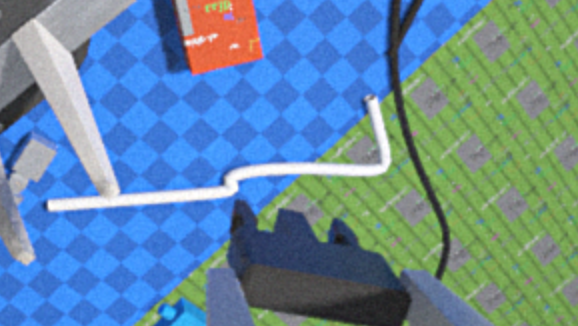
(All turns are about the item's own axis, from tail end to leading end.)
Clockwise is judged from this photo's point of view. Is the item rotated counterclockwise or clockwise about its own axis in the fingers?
Clockwise
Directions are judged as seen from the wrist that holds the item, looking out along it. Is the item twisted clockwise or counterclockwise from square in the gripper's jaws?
Clockwise
